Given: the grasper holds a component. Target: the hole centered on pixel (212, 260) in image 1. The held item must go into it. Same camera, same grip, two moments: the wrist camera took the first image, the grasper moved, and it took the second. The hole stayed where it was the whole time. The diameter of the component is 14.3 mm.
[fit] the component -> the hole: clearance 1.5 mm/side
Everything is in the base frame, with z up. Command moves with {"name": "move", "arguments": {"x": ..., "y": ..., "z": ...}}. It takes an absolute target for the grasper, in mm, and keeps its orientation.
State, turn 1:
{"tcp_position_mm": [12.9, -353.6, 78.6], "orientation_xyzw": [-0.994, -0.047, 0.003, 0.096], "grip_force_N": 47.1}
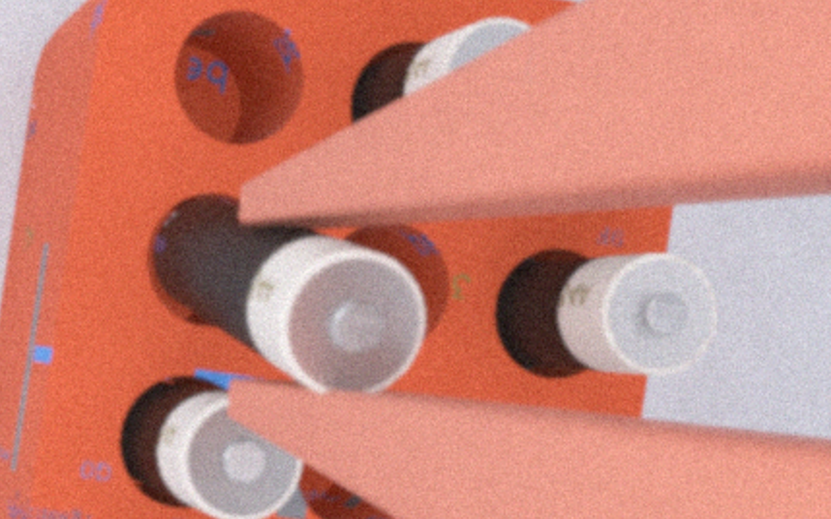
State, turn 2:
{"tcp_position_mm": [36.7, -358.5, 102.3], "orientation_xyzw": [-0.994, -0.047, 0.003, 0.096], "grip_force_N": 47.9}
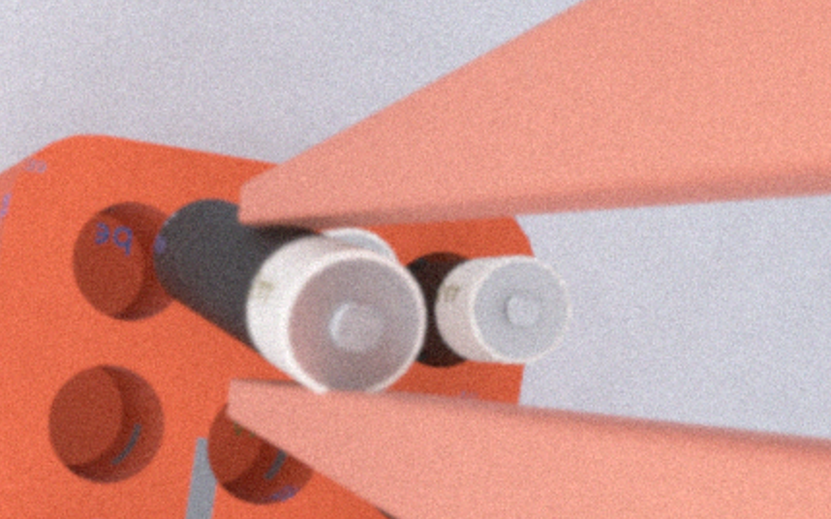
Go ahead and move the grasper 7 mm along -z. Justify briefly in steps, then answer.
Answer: Now at [36.7, -358.5, 102.3]
Move by [0.0, 0.0, -7.0]
x: 36.7 + 0.0 = 36.7
y: -358.5 + 0.0 = -358.5
z: 102.3 - 7.0 = 95.3
So: {"name": "move", "arguments": {"x": 36.7, "y": -358.5, "z": 95.3}}
